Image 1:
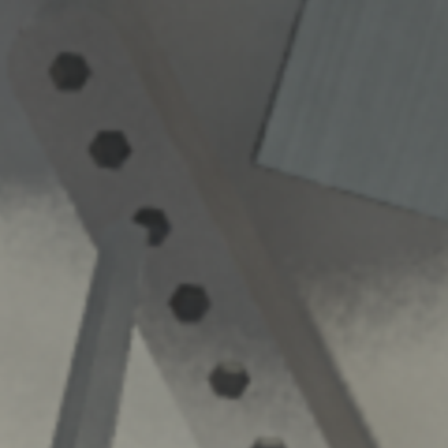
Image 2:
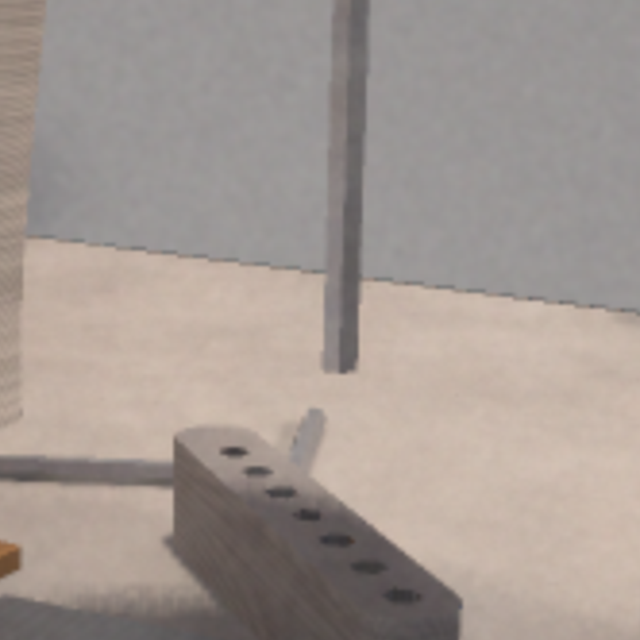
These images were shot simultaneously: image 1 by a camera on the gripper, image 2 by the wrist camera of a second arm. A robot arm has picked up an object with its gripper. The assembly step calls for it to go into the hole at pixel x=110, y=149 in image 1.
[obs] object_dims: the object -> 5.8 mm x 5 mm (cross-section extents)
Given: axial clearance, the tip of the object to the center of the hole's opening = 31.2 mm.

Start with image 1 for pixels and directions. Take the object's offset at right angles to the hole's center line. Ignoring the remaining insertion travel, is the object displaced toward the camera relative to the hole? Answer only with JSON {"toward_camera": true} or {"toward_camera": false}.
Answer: {"toward_camera": true}
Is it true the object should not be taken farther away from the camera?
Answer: No
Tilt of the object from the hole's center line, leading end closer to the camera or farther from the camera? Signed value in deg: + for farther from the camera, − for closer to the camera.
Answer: -2.3
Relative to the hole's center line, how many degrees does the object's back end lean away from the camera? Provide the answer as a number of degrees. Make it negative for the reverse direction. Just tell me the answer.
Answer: 2.3
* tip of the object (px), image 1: (125, 239)
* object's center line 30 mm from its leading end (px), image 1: (94, 387)
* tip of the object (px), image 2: (339, 370)
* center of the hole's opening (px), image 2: (368, 567)
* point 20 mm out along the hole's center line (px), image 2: (374, 442)
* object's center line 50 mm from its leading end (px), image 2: (350, 21)
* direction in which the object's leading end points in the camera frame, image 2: [-0.02, 0.97, 0.24]
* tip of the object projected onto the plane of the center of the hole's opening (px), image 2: (331, 567)
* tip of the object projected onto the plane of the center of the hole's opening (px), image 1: (150, 141)
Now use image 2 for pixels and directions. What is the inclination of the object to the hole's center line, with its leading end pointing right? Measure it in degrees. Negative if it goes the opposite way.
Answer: 0.7
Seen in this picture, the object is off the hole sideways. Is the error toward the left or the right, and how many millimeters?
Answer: Toward the left, 6 mm
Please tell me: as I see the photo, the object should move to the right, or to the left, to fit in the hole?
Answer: To the right
